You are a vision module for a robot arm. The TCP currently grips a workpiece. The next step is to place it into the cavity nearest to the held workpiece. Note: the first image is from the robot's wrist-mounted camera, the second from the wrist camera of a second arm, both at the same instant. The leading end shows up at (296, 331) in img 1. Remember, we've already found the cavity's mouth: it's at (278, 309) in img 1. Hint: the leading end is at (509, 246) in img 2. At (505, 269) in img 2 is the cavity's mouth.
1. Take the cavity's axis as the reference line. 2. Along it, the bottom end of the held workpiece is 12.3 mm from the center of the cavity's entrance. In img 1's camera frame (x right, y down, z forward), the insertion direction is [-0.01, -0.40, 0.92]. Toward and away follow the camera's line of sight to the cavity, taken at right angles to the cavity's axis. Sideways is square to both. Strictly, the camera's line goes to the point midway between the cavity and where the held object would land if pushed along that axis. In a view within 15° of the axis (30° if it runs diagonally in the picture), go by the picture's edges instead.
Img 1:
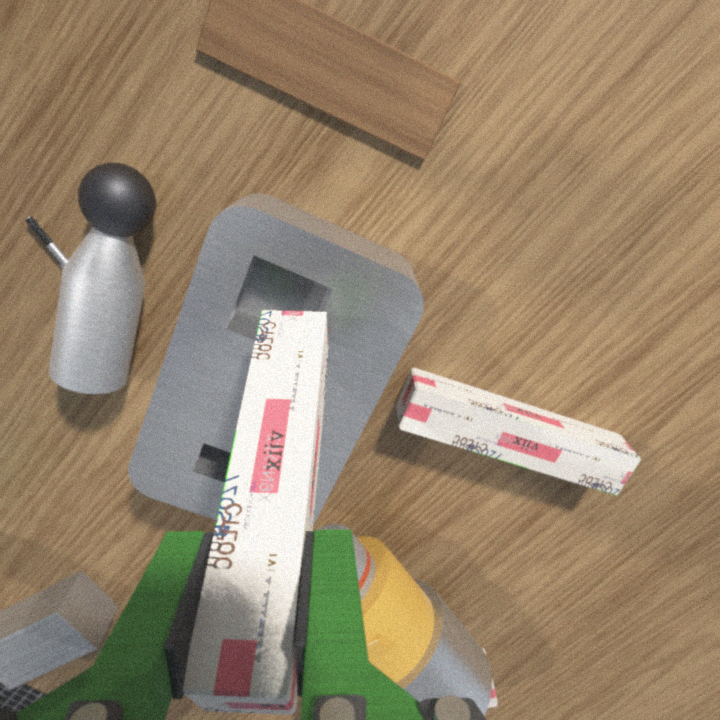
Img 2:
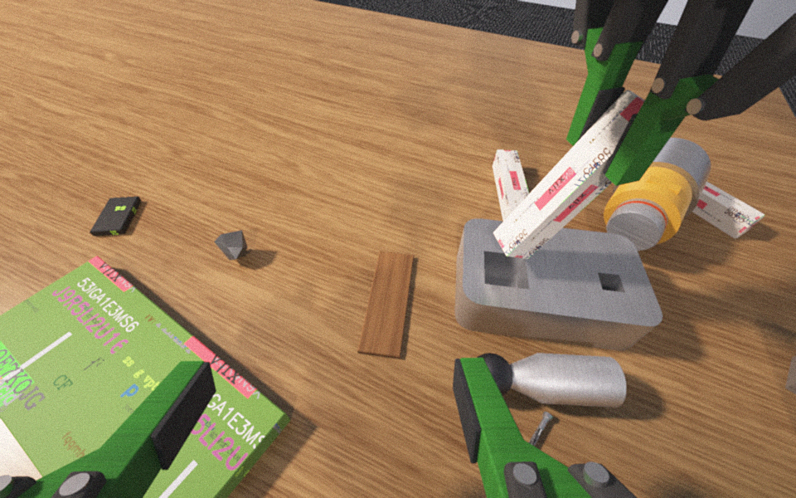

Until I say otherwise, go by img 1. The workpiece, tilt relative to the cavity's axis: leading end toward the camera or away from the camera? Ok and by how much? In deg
25° toward
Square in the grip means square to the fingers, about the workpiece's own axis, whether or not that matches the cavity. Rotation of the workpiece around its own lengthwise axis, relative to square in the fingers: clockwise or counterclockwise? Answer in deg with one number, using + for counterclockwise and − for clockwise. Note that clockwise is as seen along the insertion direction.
1
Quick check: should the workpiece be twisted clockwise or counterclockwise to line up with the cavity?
clockwise
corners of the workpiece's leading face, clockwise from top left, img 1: (265, 310), (324, 312), (326, 351), (271, 349)
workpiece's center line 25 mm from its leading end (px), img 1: (286, 404)
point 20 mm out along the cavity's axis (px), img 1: (269, 332)
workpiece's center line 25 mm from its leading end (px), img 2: (540, 215)
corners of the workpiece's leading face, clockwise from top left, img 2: (494, 234), (513, 237), (525, 258), (506, 256)
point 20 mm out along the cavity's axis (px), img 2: (515, 246)
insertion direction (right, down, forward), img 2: [-0.03, 0.65, 0.76]
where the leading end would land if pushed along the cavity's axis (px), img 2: (504, 260)
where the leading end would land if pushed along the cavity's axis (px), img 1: (300, 317)
